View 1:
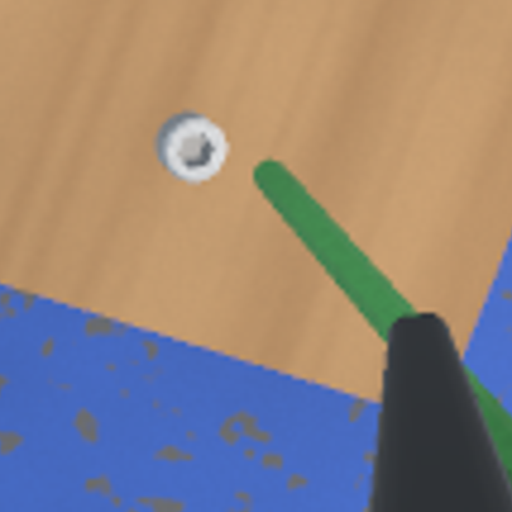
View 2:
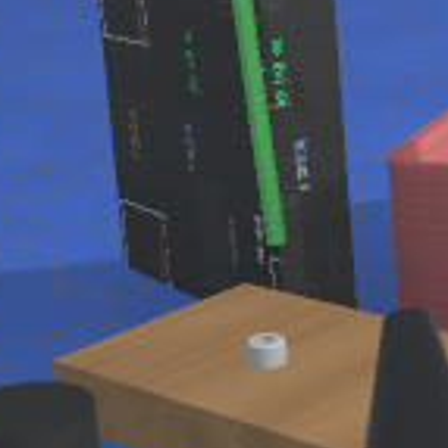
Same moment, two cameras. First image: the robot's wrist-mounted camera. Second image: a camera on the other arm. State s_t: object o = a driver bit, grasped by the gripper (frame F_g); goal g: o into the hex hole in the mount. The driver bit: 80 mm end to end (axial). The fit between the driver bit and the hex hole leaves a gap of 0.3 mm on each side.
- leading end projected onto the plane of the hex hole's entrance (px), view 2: (284, 338)
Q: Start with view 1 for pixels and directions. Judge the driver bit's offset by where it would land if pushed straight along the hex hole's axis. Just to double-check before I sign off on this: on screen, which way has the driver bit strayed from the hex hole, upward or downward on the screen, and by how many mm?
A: Upward, 1.1 mm
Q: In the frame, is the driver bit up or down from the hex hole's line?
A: It's up from the line in the frame.
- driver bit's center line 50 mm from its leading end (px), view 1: (450, 384)
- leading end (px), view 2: (276, 243)
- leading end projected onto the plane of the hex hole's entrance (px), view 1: (224, 138)
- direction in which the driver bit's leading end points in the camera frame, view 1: [-0.19, -0.19, 0.96]
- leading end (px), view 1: (268, 173)
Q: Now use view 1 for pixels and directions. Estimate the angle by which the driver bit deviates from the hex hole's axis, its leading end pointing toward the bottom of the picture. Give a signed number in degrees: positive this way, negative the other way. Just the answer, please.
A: -3
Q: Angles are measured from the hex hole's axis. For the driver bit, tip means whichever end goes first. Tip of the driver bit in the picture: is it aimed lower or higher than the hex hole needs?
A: higher
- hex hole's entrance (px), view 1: (195, 151)
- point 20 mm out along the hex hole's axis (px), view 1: (249, 198)
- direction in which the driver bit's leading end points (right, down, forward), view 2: [0.14, 0.97, 0.21]
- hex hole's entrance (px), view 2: (265, 339)
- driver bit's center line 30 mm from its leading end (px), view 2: (250, 57)
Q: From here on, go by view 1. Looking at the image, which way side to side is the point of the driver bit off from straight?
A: Right
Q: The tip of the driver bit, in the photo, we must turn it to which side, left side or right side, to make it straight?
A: left
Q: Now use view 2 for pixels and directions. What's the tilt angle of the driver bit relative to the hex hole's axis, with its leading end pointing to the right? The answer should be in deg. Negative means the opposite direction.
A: 3
